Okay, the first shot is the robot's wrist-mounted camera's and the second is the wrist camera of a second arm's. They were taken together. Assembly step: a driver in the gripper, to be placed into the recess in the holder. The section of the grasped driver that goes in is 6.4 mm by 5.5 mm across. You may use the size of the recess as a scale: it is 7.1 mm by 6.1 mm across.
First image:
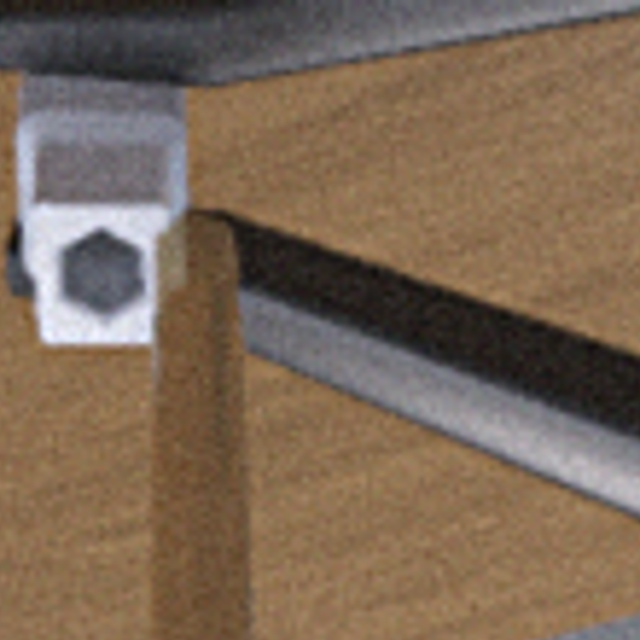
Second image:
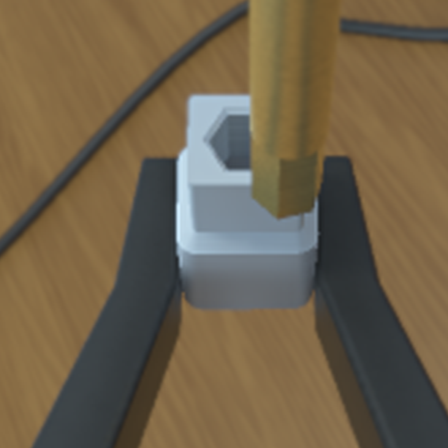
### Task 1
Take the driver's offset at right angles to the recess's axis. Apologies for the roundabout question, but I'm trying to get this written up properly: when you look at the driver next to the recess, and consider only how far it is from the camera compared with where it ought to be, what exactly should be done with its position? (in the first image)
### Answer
Move it farther from the camera
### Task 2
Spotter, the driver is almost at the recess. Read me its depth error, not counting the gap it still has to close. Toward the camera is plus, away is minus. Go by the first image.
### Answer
+4 mm
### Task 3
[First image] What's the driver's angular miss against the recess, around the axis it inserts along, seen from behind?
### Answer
14 degrees counterclockwise
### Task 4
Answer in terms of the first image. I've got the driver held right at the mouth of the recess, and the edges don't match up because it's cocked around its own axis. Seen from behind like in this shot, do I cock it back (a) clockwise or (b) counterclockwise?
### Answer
a
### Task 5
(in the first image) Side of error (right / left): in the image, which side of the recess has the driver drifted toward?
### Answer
Right
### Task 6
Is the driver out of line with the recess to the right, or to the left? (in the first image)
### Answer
right
